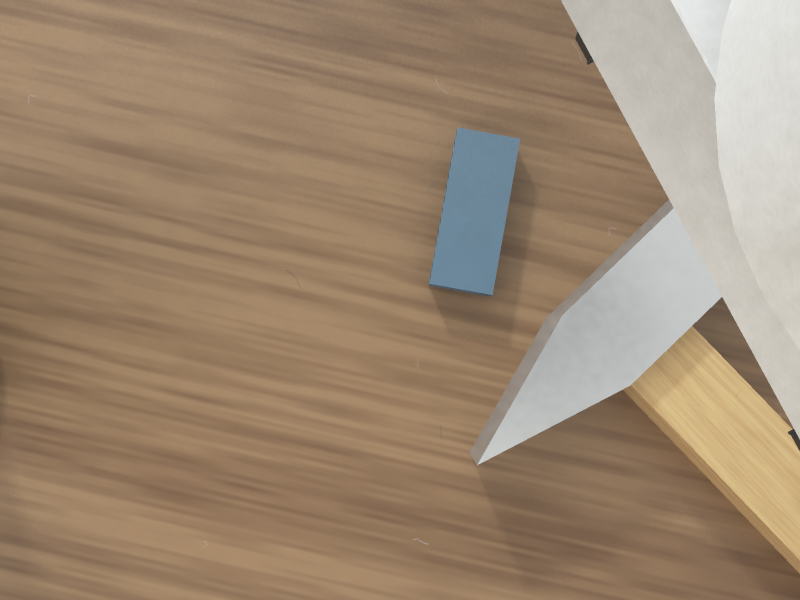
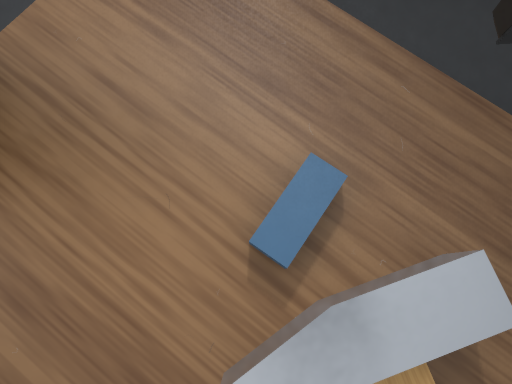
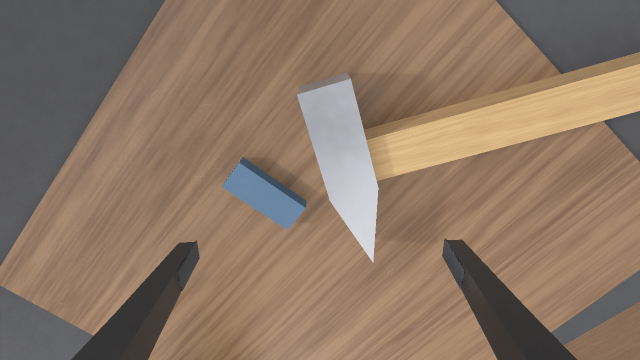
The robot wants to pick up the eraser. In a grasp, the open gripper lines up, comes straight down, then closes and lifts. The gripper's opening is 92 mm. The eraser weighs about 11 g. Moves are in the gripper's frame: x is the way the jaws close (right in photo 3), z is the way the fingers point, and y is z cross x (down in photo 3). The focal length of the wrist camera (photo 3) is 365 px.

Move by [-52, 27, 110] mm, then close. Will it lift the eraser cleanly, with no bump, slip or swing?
Yes.

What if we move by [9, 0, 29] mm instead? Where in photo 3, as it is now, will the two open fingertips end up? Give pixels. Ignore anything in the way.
[238, 213] and [442, 211]
